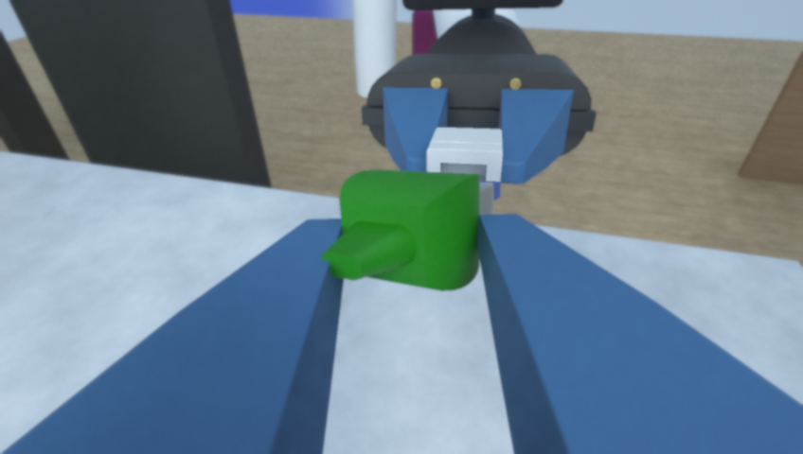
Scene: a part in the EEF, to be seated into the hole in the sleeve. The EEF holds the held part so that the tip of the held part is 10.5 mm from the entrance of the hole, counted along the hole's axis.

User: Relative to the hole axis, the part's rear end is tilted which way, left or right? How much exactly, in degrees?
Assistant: left, 20°
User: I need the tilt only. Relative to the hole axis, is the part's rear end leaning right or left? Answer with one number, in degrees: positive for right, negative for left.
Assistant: -20
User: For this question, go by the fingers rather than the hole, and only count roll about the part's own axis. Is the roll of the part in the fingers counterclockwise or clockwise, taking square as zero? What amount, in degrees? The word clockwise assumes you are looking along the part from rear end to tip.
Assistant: counterclockwise, 1°
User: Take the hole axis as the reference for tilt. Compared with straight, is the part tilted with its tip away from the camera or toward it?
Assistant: It's tilted with its tip away from the camera.
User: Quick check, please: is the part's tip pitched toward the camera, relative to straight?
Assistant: No
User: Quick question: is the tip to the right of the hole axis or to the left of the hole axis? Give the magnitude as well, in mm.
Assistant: right, 5.4 mm
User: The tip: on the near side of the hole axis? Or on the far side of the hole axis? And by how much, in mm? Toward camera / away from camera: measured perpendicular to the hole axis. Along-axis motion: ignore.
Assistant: near side, 0.3 mm
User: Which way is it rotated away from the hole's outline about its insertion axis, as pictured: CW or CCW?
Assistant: CCW
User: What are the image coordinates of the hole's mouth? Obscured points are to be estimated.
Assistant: (463, 172)
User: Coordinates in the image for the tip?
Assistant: (480, 187)
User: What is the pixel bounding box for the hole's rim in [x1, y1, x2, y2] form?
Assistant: [440, 162, 487, 182]
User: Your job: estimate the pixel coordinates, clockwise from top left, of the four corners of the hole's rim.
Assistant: (440, 162), (487, 164), (485, 182), (440, 180)
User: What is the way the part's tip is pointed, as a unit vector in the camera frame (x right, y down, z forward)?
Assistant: [0.50, -0.27, 0.83]
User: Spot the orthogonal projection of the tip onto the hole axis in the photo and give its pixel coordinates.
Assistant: (460, 186)
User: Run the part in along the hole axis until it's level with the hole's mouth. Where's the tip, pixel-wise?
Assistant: (481, 173)
